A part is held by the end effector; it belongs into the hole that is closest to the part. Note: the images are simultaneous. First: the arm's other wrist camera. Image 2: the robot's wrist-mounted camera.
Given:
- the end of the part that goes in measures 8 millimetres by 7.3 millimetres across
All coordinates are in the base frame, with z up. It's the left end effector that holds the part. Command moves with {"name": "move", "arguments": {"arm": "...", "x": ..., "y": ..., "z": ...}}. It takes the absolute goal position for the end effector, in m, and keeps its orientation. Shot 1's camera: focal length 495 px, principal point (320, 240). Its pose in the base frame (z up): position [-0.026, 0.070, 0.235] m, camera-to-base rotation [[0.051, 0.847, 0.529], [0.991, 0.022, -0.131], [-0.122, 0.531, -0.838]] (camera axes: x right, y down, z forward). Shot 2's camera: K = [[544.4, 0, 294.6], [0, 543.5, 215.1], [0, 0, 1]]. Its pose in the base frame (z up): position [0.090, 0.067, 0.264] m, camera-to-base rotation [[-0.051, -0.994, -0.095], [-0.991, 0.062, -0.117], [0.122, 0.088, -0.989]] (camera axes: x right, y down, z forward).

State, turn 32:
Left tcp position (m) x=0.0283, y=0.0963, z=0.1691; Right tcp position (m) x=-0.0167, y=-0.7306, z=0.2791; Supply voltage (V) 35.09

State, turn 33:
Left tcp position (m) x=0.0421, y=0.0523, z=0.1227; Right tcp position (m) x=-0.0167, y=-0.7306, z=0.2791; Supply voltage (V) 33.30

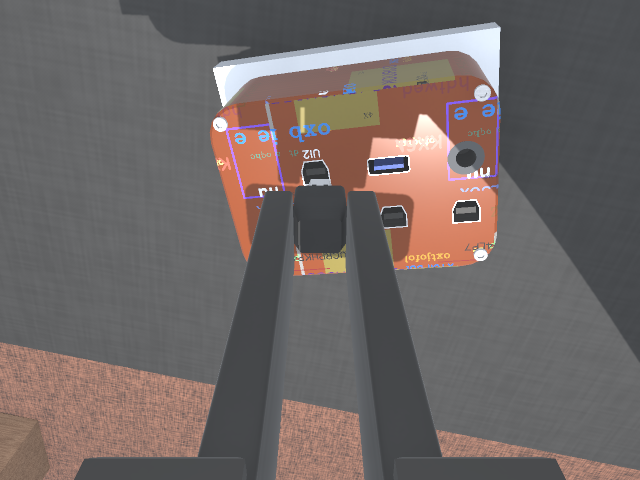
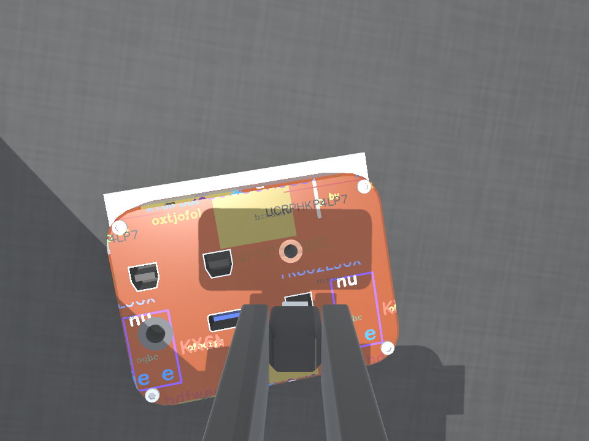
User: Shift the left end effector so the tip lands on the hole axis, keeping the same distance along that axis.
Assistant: {"name": "move", "arguments": {"arm": "left", "x": 0.0411, "y": 0.0495, "z": 0.1227}}

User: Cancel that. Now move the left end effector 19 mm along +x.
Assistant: {"name": "move", "arguments": {"arm": "left", "x": 0.0611, "y": 0.0523, "z": 0.1227}}

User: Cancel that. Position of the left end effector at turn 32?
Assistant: x=0.0283, y=0.0963, z=0.1691

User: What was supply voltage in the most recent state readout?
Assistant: 33.30 V
